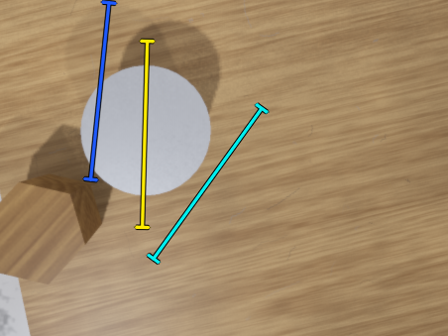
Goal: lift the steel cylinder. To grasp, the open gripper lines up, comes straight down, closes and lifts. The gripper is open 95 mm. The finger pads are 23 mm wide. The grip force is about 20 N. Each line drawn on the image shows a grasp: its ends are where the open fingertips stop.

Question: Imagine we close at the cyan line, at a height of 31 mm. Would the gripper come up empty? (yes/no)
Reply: yes
